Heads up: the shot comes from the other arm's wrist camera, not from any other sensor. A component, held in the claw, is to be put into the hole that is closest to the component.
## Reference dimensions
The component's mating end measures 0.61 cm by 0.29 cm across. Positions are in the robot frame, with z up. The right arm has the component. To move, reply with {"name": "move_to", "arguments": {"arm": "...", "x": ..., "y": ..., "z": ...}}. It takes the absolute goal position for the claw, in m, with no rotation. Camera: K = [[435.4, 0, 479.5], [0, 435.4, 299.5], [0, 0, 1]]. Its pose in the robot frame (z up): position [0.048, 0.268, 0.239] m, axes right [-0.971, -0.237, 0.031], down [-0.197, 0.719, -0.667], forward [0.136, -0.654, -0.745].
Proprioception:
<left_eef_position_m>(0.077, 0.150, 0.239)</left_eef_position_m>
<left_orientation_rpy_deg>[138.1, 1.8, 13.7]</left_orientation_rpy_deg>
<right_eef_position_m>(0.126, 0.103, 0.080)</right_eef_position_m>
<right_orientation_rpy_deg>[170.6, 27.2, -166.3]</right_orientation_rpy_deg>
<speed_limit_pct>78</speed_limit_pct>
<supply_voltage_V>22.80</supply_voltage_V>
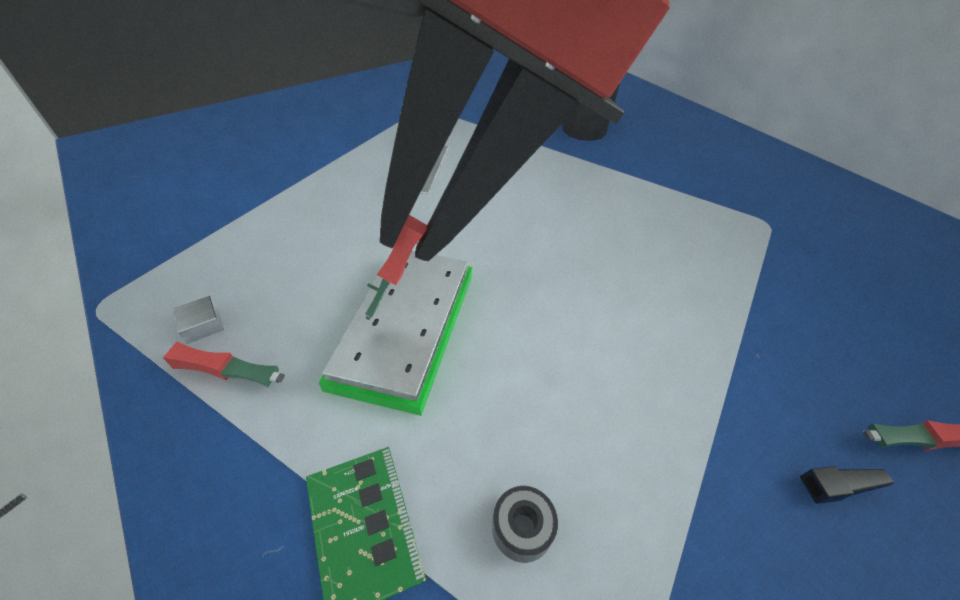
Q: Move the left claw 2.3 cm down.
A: {"name": "move_to", "arguments": {"arm": "left", "x": 0.077, "y": 0.150, "z": 0.216}}
